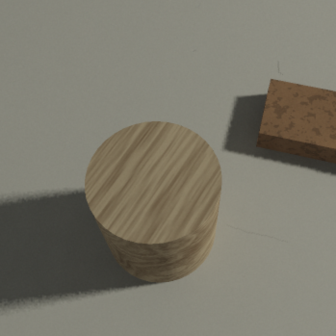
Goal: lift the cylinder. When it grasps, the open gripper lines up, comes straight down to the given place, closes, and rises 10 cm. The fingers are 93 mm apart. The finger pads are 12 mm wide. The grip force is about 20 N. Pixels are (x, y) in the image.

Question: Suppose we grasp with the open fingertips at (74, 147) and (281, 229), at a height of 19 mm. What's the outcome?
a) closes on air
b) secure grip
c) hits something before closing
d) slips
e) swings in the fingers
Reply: b
